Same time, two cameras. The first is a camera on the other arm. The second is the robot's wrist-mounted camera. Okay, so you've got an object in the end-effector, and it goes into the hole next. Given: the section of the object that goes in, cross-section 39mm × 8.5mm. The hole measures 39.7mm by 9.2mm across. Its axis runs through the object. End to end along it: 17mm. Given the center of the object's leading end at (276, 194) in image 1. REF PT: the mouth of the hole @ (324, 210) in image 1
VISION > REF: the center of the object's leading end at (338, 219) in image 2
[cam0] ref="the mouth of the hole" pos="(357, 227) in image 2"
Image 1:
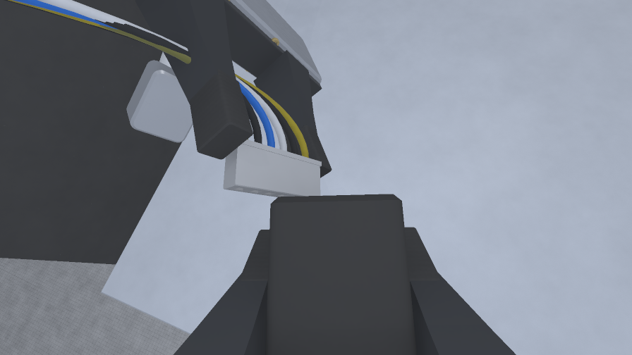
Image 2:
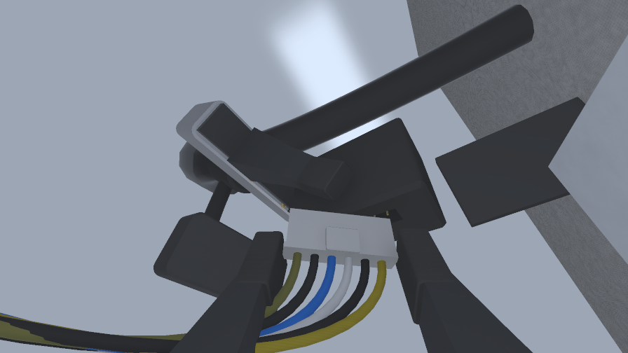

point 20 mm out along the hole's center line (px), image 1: (323, 159)
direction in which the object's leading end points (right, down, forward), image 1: [0.01, 0.97, -0.26]
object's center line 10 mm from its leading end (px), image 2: (339, 241)
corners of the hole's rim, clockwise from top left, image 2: (315, 235), (394, 208), (403, 219), (325, 244)
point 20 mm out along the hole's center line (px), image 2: (361, 270)
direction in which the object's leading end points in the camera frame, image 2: [0.03, -0.71, 0.70]
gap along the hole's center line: 6.5 mm
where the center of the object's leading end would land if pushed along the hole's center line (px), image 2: (338, 206)
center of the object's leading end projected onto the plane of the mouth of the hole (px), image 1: (276, 211)

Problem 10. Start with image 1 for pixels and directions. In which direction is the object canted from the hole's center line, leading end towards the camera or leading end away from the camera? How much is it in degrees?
0°

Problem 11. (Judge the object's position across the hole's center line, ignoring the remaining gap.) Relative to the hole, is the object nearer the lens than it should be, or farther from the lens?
Farther

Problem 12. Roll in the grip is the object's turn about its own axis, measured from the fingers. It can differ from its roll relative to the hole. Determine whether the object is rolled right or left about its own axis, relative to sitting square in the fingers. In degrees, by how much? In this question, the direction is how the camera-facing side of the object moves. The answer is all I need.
13° left

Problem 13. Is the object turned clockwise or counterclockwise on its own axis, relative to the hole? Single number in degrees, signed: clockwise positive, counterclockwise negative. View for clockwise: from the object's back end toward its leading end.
42

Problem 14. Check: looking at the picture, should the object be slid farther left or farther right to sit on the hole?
Farther right

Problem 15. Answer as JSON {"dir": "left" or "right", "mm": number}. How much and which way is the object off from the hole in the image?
{"dir": "left", "mm": 17.9}
